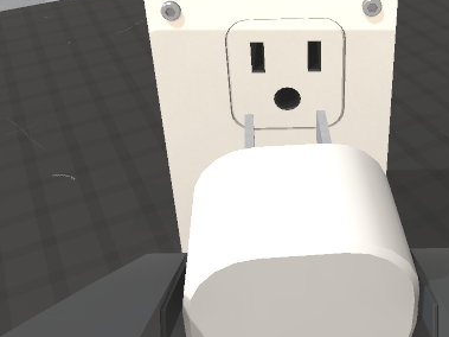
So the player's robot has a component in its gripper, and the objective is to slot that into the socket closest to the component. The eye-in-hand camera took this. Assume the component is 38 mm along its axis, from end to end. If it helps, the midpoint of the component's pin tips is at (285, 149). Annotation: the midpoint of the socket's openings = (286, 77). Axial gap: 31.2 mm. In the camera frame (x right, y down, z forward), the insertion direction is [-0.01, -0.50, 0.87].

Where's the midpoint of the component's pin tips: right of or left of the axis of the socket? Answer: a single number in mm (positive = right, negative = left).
0

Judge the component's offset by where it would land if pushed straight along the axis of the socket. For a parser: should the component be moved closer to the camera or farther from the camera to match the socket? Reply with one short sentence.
It should be moved farther from the camera.

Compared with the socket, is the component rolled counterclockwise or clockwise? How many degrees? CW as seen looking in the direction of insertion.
clockwise, 0.3°

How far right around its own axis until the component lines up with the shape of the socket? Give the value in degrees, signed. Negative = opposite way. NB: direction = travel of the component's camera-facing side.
-0.3

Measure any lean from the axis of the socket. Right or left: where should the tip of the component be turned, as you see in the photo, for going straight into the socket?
right
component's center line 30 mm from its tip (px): (298, 274)
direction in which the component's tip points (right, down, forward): [-0.08, -0.50, 0.86]
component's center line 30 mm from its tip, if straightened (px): (284, 274)
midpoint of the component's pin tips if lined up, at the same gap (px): (286, 160)
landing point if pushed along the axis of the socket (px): (286, 67)
